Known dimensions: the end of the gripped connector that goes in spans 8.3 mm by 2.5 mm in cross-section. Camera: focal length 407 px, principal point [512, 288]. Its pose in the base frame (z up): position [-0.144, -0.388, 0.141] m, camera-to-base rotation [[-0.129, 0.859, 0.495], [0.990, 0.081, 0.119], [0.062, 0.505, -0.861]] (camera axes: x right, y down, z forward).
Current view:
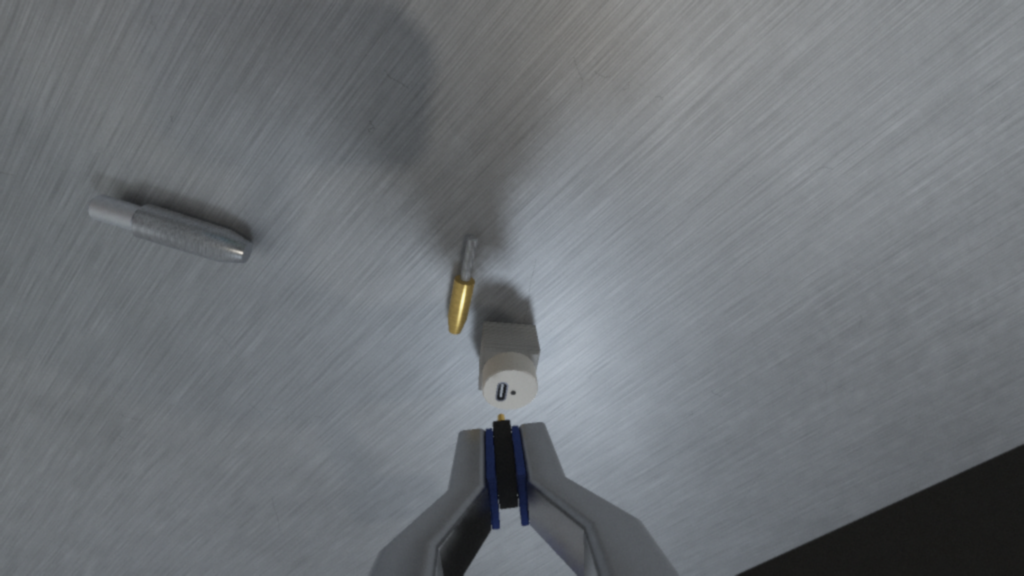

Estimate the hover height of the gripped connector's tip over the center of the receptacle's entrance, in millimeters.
15.0 mm
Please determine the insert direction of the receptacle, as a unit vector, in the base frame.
[0.00, 0.00, -1.00]
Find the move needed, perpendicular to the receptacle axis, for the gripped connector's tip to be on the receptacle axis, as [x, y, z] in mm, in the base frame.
[0.0, 0.7, 0.0]
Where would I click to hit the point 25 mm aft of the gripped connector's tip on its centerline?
[506, 478]
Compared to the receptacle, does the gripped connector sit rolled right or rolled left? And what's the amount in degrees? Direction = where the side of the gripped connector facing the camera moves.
Left, 10°
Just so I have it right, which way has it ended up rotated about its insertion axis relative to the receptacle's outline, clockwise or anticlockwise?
Anticlockwise
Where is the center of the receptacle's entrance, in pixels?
[501, 391]
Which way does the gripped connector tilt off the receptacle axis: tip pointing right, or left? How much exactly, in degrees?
Left, 1°
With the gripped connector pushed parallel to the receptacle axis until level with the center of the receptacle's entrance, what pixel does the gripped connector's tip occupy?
[499, 391]
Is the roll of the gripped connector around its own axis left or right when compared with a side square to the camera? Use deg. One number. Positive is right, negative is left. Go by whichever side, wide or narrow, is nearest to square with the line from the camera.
0
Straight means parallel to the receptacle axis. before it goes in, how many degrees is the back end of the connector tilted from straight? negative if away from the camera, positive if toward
+12°
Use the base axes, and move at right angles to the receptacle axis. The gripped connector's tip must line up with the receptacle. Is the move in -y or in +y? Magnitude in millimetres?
+y, 0.7 mm
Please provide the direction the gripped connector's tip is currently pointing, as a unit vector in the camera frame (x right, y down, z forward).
[-0.08, -0.32, 0.95]
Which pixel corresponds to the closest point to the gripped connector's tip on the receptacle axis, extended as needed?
[503, 423]
